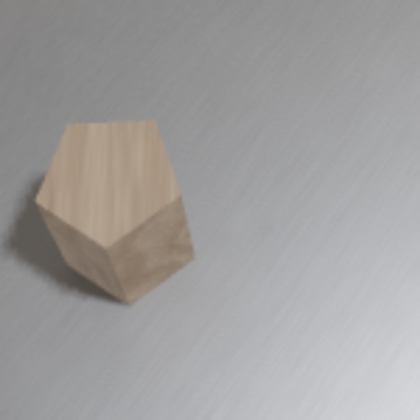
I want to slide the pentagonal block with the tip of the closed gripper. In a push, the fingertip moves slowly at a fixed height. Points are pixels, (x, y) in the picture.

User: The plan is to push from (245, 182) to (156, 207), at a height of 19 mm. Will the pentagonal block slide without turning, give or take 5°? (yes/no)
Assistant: yes
